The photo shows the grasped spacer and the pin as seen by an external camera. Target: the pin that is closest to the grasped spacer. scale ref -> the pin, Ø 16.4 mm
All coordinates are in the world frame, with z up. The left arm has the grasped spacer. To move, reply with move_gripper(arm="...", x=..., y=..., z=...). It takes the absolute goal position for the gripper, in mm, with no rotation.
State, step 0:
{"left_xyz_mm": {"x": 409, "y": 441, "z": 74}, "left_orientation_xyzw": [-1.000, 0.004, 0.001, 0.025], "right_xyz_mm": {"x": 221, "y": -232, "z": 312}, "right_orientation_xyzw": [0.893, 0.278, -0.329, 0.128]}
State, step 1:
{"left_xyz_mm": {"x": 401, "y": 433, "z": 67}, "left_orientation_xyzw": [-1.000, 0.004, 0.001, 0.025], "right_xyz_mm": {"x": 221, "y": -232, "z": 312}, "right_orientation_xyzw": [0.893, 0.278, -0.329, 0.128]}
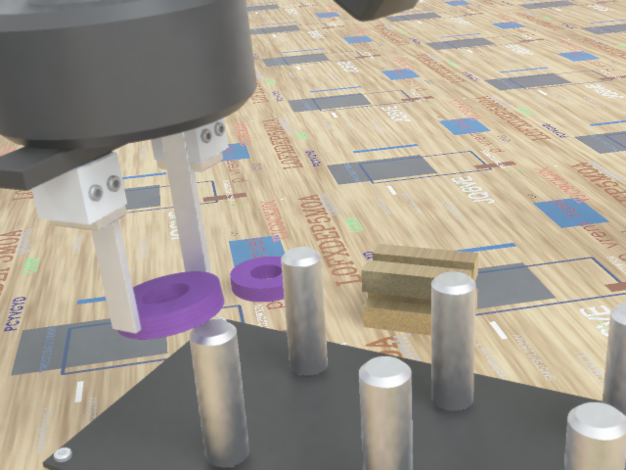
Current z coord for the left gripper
67

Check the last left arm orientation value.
[-1.000, 0.004, 0.001, 0.025]

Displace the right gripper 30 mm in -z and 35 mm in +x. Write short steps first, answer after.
Now at {"x": 221, "y": -232, "z": 312}
Move by {"x": 35, "y": 0, "z": -30}
x: 221 + 35 = 256
y: -232 + 0 = -232
z: 312 - 30 = 282
Answer: move_gripper(arm="right", x=256, y=-232, z=282)

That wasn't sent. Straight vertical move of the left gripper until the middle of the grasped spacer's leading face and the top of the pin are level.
move_gripper(arm="left", x=401, y=433, z=62)

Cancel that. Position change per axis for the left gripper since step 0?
{"x": -8, "y": -8, "z": -7}
